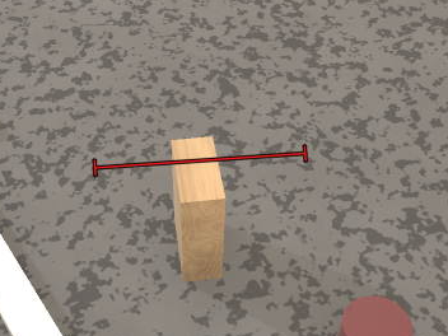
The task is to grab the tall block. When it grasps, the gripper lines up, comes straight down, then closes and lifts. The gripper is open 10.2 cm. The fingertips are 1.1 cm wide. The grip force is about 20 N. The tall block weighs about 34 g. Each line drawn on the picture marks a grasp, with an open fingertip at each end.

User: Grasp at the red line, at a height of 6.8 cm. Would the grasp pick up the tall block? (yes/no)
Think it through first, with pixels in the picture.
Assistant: Open fingertips: (95, 167) and (305, 153)
Way in: clear.
Between the pads: nothing. They close 0.2 cm short of it.
Answer: no
